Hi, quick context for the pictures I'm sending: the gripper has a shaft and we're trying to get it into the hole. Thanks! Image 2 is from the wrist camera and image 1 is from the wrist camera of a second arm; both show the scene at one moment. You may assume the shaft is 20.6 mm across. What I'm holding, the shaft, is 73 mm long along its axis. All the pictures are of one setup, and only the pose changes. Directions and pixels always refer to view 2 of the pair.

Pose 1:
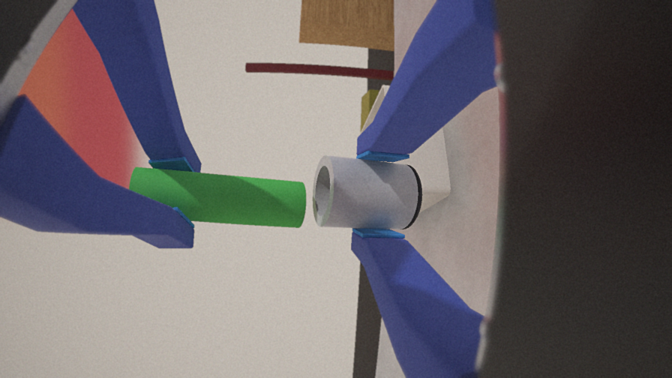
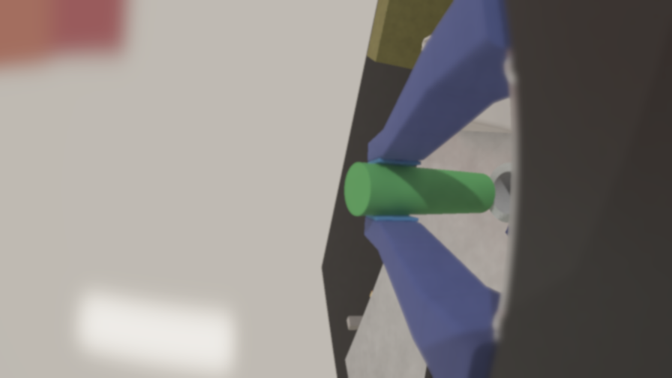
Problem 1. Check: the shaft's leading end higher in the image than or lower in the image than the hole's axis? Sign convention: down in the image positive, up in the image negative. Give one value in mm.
1.0
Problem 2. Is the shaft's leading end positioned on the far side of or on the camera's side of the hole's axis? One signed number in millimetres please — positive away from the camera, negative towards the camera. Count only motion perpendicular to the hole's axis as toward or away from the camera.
13.8
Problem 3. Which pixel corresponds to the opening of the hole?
(507, 192)
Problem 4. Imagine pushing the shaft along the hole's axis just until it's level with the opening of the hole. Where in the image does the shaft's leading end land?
(487, 193)

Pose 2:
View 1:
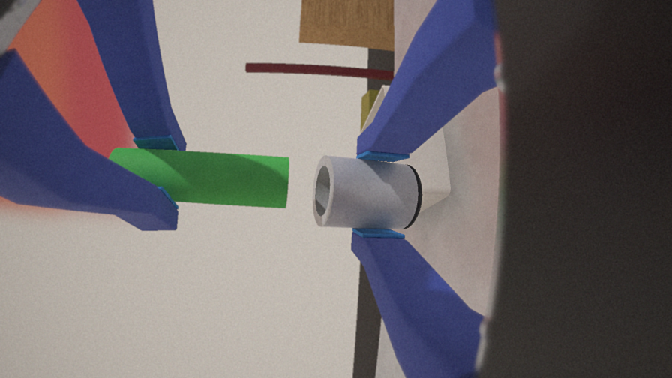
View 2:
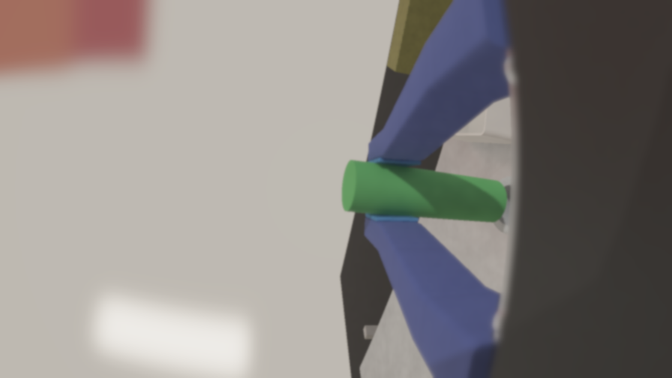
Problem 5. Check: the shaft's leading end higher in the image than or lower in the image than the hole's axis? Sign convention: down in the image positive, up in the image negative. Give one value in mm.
-1.5
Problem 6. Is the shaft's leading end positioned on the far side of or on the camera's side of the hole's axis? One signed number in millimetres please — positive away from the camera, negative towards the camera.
-1.8
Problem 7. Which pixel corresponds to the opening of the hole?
(509, 205)
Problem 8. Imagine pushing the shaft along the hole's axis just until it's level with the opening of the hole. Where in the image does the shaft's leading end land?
(512, 202)
